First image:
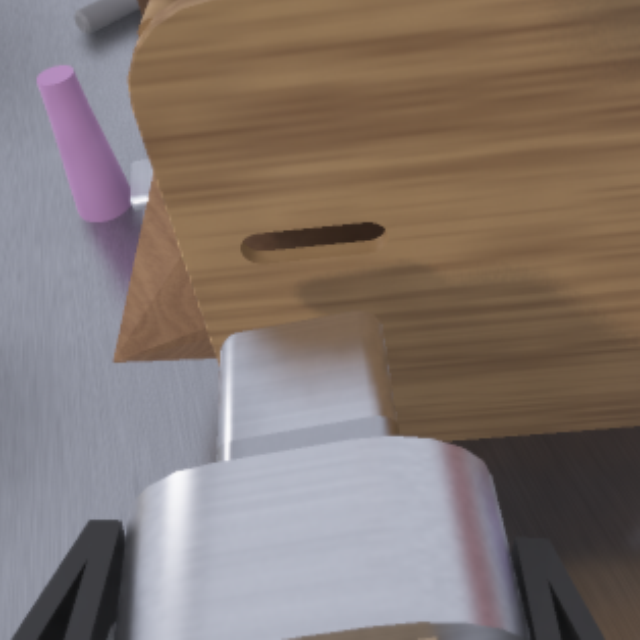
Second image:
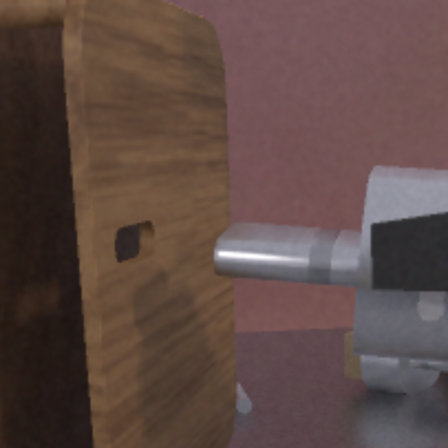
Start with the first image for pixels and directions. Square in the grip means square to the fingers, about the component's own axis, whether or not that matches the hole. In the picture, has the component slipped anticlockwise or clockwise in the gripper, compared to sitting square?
anticlockwise
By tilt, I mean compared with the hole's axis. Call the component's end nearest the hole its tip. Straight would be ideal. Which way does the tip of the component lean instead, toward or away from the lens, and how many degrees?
Toward the lens, 5°
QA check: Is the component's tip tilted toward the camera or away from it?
The tip is tilted 5° toward the camera.
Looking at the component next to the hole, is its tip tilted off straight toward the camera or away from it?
Its tip is tilted off toward the camera.
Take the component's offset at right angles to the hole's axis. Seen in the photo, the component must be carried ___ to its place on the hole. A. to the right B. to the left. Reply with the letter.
A
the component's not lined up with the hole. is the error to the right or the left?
to the left
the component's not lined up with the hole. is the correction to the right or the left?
to the right
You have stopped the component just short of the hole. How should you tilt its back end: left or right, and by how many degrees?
Left, 4°
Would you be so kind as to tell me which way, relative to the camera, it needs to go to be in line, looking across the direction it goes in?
Toward the camera
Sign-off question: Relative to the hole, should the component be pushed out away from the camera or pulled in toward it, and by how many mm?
In toward the camera, 1.1 mm
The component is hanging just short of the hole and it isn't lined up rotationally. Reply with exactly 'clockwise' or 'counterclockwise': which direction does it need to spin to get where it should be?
clockwise
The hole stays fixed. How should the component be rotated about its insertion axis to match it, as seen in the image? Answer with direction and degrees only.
clockwise 5 degrees
